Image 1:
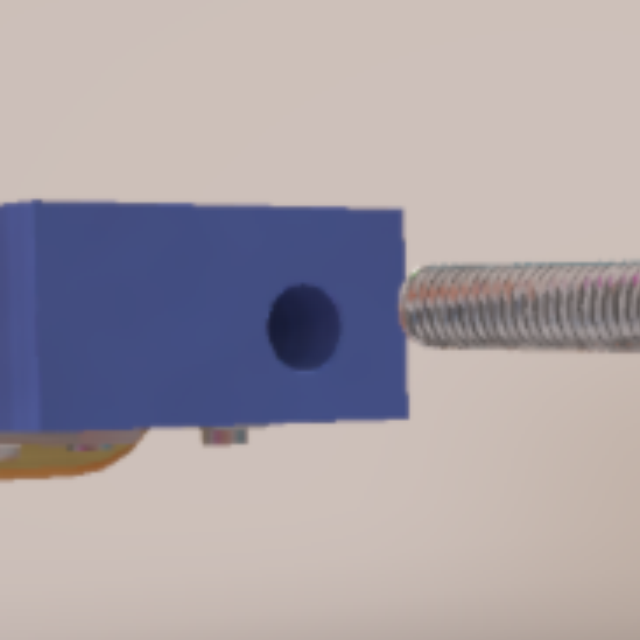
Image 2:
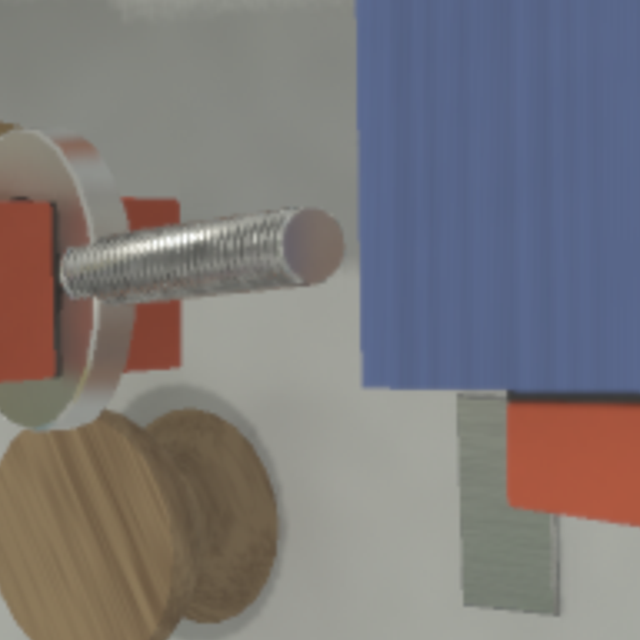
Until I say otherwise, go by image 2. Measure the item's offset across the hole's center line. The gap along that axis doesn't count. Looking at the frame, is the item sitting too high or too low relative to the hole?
Too high

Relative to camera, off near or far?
Near

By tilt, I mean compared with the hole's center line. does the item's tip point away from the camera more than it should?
no

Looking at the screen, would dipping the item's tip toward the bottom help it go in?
Yes
